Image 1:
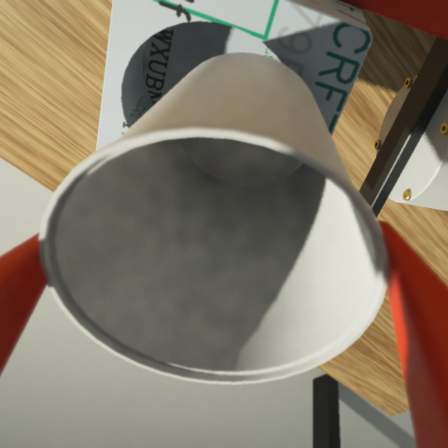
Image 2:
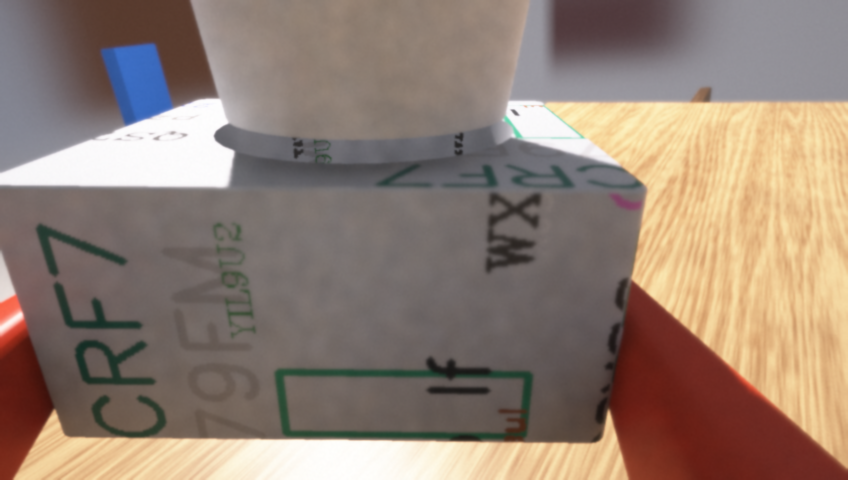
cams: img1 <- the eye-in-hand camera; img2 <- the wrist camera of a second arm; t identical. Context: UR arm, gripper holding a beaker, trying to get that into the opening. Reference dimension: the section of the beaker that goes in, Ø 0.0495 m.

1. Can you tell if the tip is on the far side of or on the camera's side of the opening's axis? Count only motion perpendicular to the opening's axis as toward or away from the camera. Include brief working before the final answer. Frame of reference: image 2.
Image 2: tip at (369, 110), opening at (367, 126)
Image 1: tip at (246, 125), opening at (211, 112)
Let g be the gap along the axis, d the offset away from image 2's camera, and s the offset to the right in image 2
s ≈ 0.5 mm
In image 2 it looks 2.8 mm out along the axis: 0.98 g + 0.19 d = 2.8
In image 1 it looks 12.4 mm across the axis (right is positive): -0.99 d - 0.16 s = 12.4
Solving: g = 5.3 mm, d = -12.6 mm
Answer: Camera's side

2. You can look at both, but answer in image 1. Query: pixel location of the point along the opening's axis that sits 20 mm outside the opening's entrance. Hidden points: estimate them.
(202, 140)

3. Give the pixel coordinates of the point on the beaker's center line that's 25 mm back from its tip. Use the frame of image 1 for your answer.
(239, 163)

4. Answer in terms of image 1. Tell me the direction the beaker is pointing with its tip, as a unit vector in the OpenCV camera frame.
[-0.02, -0.61, 0.79]

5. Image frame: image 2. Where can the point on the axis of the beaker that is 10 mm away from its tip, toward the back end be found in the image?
(366, 52)

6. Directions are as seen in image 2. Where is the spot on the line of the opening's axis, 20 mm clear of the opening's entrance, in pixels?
(363, 22)

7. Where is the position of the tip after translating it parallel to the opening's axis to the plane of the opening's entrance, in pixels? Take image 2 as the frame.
(370, 139)

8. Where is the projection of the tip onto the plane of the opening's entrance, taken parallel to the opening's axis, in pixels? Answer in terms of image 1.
(247, 118)
